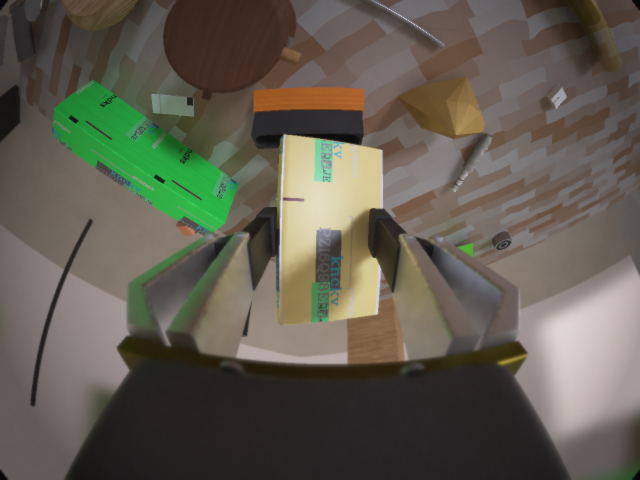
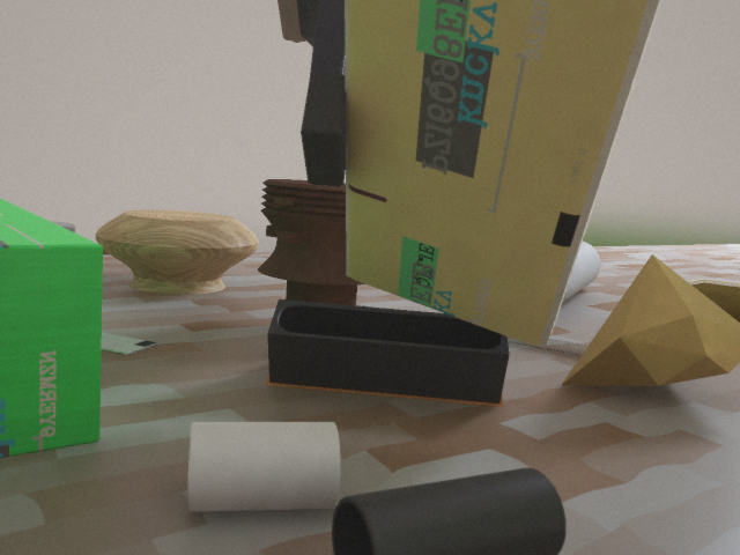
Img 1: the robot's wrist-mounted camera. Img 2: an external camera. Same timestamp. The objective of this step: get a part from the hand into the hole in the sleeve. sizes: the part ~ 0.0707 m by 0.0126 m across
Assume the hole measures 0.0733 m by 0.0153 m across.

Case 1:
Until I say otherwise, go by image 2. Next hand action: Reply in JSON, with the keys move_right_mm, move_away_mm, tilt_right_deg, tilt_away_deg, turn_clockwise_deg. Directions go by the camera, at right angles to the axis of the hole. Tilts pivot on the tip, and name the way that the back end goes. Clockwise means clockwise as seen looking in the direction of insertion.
{"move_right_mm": -17.7, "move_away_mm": -7.8, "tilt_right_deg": 0, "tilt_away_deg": 14, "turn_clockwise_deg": -20}
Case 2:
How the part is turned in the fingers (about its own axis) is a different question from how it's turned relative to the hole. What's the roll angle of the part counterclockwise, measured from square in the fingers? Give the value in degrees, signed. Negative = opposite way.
-20
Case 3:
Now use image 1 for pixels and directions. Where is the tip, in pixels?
(333, 143)
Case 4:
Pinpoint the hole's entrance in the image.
(307, 140)
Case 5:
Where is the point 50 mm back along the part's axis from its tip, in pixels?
(331, 218)
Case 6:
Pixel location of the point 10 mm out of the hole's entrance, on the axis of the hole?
(306, 152)
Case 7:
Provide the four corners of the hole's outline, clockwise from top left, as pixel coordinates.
(254, 136), (360, 135), (357, 147), (259, 147)
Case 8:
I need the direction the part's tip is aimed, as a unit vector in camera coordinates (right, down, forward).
[0.02, -1.00, -0.05]
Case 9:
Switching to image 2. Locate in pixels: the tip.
(446, 299)
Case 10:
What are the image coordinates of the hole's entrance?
(389, 325)
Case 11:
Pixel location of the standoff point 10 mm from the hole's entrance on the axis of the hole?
(391, 301)
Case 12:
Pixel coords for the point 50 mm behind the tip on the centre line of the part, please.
(463, 182)
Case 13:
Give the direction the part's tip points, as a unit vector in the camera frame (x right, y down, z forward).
[-0.01, 0.68, 0.73]
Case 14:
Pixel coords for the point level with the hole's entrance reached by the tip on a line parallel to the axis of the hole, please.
(443, 317)
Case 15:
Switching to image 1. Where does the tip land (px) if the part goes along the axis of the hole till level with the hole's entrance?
(333, 134)
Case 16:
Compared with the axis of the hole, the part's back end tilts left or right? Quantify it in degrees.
0°
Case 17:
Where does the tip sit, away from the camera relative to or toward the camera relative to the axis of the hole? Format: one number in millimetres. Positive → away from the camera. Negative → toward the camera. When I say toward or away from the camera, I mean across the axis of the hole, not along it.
-7.7
